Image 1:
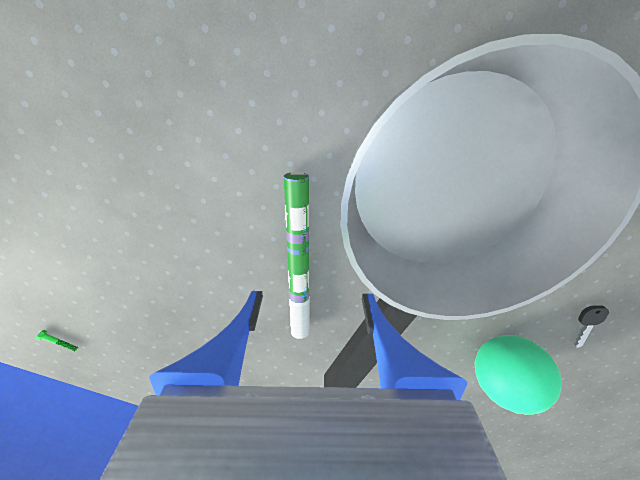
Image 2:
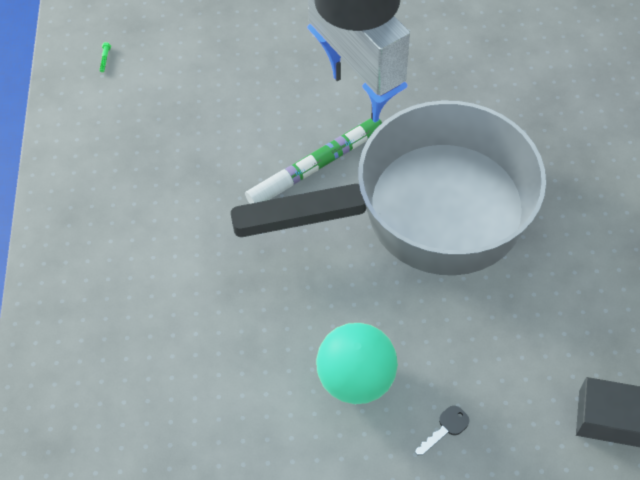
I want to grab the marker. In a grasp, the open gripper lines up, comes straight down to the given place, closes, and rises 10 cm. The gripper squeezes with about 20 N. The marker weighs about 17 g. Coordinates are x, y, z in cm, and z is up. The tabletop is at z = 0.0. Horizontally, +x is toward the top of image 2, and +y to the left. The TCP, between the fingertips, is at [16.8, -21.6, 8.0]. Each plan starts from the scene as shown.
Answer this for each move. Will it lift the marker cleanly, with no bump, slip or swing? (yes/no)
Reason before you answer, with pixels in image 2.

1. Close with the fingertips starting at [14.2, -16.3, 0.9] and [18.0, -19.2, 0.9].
Open fingertips: [294, 174] and [327, 139]
Their height above the table: 0.9 cm
Way in: a finger hits the marker at [292, 170].
Answer: no

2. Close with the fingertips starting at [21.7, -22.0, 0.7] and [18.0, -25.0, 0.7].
Open fingertips: [358, 108] and [392, 140]
Their height above the table: 0.7 cm
Way in: a finger hits the pan at [397, 114].
Answer: no

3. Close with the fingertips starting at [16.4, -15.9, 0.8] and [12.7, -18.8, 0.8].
Open fingertips: [290, 155] and [323, 189]
Their height above the table: 0.8 cm
Way in: clear.
The fingers overlap it by 0.8 cm from their tips.
Width at the pads: 1.5 cm
Once gripped, the pads press on it head-on.
Weight: about 17 g
Center of mass: [315, 161], 1.4 cm horizontally from the middle of where it's gripped
The pads can hold that.
Answer: yes
